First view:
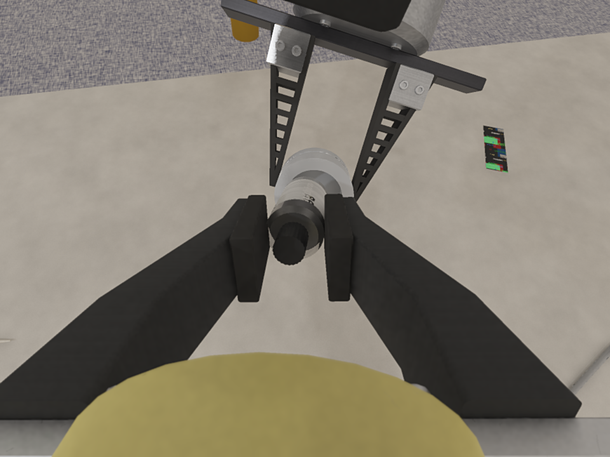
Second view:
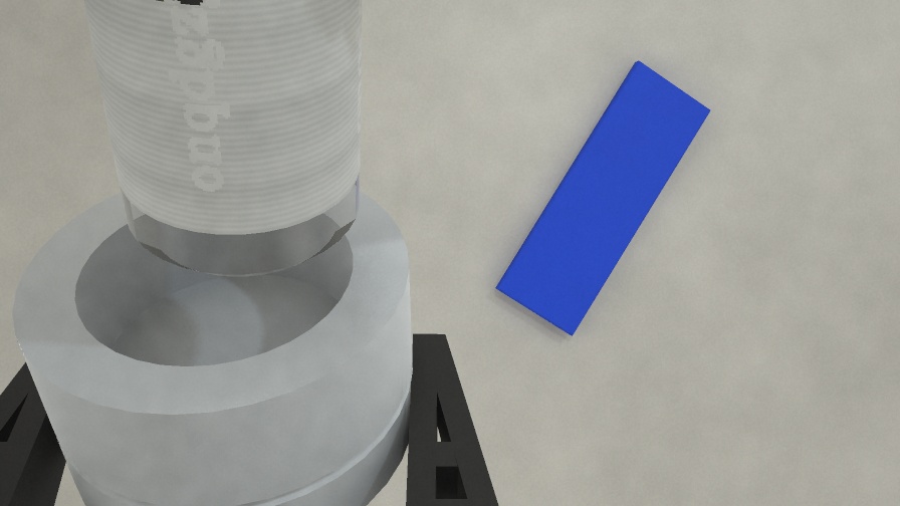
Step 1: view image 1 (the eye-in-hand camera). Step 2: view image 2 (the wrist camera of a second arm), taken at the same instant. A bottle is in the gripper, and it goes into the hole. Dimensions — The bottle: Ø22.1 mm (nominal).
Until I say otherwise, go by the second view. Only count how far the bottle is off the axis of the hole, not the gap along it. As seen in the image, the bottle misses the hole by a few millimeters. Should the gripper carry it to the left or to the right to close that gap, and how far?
To the left, 3.8 mm
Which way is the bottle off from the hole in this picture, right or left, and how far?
Right, 3.8 mm
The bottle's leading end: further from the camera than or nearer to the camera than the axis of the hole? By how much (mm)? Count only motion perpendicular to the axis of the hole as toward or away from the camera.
Nearer, 2.8 mm
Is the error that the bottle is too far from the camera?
No
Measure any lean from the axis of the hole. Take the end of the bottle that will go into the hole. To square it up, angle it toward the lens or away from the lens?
Toward the lens
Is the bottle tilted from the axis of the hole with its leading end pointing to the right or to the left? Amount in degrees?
Left, 4 degrees
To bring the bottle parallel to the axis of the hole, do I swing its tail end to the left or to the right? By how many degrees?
Left, 4 degrees
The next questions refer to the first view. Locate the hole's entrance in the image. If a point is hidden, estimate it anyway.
[313, 197]
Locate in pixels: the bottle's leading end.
[305, 197]
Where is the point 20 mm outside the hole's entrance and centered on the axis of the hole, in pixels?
[313, 212]
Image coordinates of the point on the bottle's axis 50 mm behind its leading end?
[291, 243]
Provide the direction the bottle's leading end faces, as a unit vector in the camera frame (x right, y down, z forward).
[0.10, -0.41, 0.91]
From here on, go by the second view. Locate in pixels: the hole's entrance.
[217, 269]
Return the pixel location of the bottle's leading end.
[246, 216]
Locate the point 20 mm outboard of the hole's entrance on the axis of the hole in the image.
[182, 100]
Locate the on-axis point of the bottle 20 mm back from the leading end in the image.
[230, 28]
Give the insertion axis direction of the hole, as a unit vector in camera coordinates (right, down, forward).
[0.00, 0.78, 0.62]
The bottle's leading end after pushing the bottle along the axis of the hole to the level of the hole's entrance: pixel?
[256, 278]
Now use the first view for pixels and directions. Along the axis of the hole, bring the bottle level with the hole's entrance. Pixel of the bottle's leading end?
[306, 192]
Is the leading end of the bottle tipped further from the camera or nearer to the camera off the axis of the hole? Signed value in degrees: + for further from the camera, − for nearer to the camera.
2
